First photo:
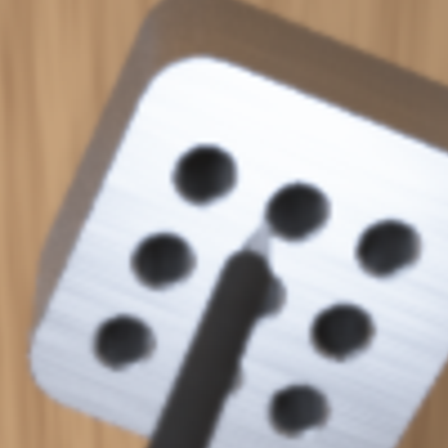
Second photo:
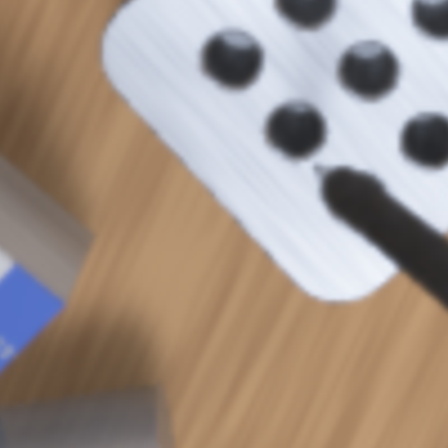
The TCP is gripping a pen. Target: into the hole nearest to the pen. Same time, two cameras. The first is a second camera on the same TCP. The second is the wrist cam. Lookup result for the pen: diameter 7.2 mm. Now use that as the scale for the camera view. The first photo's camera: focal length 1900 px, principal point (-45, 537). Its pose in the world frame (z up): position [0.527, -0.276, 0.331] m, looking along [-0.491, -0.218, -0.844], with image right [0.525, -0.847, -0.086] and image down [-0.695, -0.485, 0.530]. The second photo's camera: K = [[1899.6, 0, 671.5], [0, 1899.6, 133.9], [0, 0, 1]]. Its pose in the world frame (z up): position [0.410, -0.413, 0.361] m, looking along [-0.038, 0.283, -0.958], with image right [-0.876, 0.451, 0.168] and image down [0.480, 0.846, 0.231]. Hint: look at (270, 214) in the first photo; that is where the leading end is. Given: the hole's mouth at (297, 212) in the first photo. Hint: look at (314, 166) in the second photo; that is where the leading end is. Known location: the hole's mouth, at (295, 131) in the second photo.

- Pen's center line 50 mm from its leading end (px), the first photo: (189, 417)
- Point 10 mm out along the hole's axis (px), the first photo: (302, 239)
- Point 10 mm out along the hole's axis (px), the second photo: (294, 146)
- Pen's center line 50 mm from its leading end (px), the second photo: (418, 249)
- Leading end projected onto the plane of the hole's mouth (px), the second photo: (314, 156)
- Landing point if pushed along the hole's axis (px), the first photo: (268, 197)
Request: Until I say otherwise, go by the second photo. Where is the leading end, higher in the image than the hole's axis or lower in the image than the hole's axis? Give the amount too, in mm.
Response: Lower, 4.1 mm
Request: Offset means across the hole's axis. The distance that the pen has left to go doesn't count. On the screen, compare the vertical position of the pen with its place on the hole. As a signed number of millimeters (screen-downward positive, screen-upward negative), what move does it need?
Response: -4.1 mm
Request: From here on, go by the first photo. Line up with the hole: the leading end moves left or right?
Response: Right
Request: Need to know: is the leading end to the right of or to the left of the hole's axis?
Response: Left
